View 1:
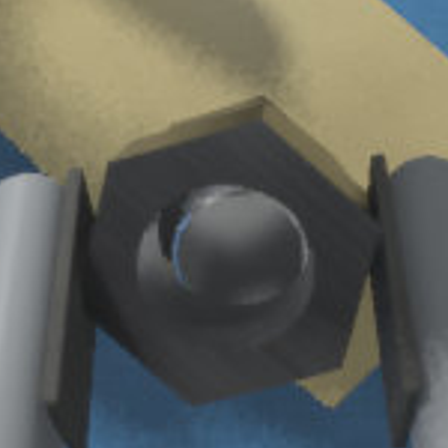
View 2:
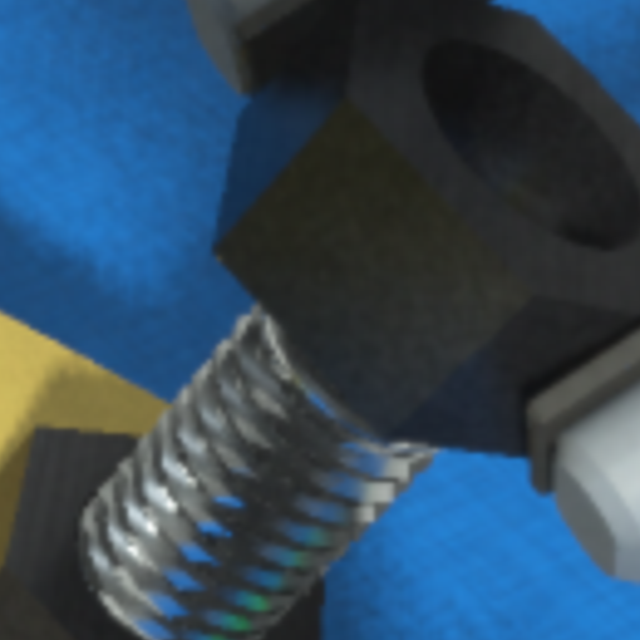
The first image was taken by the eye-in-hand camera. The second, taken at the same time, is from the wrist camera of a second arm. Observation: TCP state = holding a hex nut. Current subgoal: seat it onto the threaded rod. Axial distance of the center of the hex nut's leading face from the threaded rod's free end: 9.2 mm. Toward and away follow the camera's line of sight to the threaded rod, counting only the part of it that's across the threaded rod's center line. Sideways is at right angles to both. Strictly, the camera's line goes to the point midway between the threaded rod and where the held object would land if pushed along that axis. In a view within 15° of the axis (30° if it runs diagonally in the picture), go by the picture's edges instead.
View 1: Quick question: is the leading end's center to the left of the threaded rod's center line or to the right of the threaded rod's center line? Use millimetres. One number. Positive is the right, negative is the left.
-1

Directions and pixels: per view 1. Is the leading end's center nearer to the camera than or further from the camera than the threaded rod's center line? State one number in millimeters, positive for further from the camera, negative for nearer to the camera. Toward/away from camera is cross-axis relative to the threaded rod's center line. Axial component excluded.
-6

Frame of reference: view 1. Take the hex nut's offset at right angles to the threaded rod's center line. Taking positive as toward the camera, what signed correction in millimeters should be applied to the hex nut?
-6 mm
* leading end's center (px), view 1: (235, 233)
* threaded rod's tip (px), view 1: (240, 255)
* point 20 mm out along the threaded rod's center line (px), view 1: (238, 300)
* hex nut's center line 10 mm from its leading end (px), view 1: (229, 253)
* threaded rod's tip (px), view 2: (369, 352)
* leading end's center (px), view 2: (393, 287)
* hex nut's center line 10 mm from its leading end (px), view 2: (473, 204)
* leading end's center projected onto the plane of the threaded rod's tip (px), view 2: (326, 362)
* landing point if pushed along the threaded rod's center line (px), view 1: (236, 217)

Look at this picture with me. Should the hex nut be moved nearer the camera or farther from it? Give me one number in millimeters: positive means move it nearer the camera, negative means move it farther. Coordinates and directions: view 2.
-5 mm

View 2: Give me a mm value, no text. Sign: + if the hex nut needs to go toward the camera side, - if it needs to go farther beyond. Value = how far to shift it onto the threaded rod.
-5

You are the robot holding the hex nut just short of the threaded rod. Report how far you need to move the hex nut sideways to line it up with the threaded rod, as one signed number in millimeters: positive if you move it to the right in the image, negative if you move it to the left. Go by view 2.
+2 mm

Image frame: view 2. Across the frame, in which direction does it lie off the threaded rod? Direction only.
left
